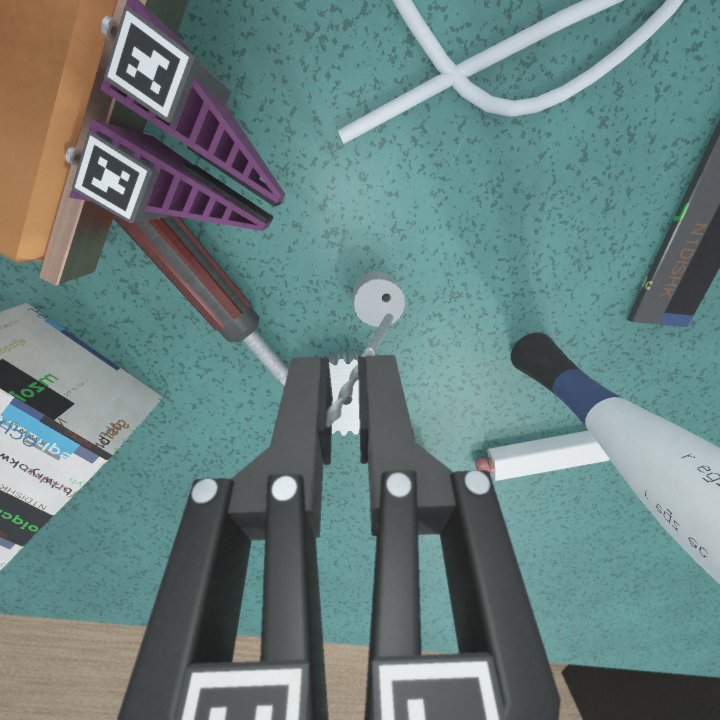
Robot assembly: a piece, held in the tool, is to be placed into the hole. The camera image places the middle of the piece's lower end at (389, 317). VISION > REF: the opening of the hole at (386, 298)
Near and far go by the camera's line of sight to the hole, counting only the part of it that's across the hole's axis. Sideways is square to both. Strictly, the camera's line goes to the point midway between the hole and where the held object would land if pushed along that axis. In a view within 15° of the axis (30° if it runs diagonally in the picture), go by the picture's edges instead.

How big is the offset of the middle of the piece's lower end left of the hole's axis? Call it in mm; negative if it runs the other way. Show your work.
Leading end at (389, 317), hole at (386, 298)
Gap along the axis ≈ 28.6 mm
Pushed straight in, it lands at (381, 296)
Its miss has a component of 4.0 px left
Scale that way ≈ 2.23 px/mm
Offset = 4.0 / 2.23 = 1.8 mm
Answer: +1.8

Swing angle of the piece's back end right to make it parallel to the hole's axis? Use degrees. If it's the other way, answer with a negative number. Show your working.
Leading end at (389, 317)
50 mm back along its center line: (343, 396)
If it were straight, that would be at (414, 383)
The difference has a component of 71.3 px left
At about 3.93 px/mm, that's 71.3 / 3.93 = 18.1 mm
Its back end leans asin(18.1 / 50) = 21° that way, so its leading end points right
Answer: +21

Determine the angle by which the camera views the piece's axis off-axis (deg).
28

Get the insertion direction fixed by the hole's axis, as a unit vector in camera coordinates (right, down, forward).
[-0.05, -0.44, 0.90]

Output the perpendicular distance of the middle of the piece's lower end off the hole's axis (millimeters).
2.2
